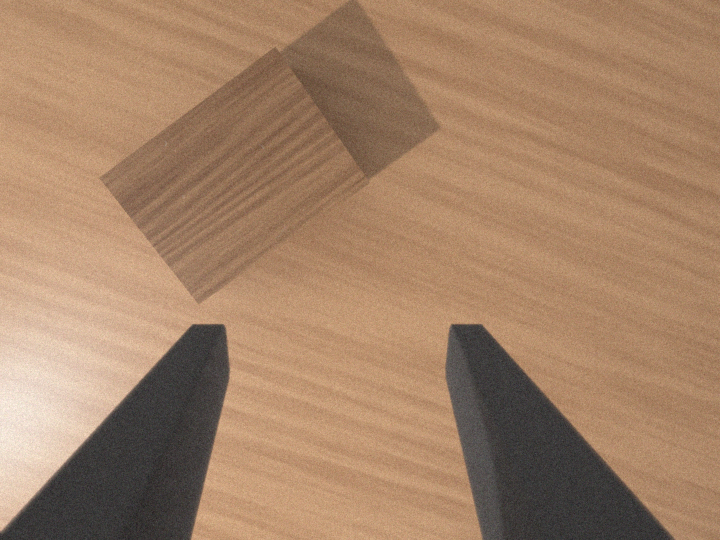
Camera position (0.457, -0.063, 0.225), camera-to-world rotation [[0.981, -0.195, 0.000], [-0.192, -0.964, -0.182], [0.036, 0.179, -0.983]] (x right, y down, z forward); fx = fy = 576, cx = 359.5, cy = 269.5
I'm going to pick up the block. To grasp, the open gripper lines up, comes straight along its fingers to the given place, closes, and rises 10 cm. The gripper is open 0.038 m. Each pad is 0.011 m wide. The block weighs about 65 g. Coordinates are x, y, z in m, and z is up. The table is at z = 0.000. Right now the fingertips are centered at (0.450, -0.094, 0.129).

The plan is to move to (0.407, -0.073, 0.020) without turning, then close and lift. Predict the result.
A finger hits the block on the way in.

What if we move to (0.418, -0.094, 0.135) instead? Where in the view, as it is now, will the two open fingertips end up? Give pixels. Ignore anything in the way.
(26, 398) and (260, 397)

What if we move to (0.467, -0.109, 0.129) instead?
(342, 411) and (553, 409)

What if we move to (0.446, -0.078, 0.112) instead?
(205, 249) and (397, 250)

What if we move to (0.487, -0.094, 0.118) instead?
(426, 294) and (621, 294)

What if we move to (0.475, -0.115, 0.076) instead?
(372, 345) and (512, 345)

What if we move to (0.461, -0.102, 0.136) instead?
(296, 397) and (526, 396)
